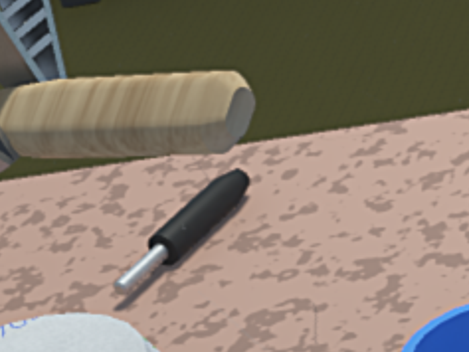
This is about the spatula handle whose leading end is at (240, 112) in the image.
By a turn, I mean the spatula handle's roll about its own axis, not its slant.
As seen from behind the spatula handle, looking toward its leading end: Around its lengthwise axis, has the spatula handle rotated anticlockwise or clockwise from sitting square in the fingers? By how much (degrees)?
Clockwise, 30°
